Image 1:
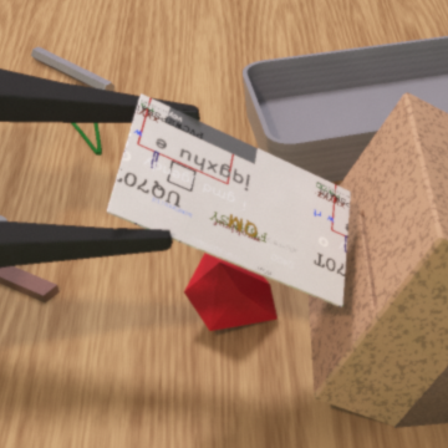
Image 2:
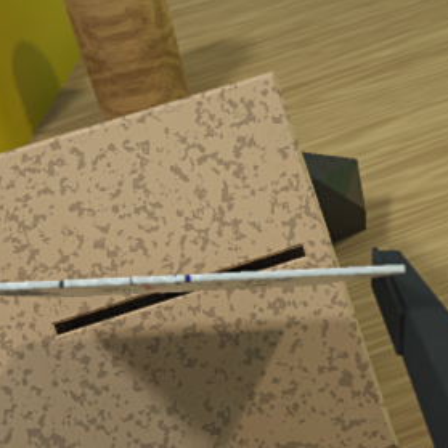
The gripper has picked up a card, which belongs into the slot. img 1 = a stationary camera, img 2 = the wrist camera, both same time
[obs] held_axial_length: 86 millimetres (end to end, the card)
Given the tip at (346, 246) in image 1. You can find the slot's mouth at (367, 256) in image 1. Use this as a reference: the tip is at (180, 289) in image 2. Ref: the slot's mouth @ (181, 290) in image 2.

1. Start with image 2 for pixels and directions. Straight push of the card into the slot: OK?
Not yet. Turn the card 15° anticlockwise, as seen from its tail end. Then guide it straight in.
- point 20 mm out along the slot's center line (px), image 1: (320, 236)
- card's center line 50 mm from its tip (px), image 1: (223, 193)
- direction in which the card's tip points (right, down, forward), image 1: [0.82, 0.38, 0.44]
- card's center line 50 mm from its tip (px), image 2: (180, 284)
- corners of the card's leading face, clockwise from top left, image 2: (54, 293), (305, 281), (306, 286), (54, 297)
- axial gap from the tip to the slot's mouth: 9.2 mm
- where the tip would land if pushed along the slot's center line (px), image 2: (181, 289)
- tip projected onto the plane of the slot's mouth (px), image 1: (367, 256)
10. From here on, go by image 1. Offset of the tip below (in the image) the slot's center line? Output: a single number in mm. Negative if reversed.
-0.2
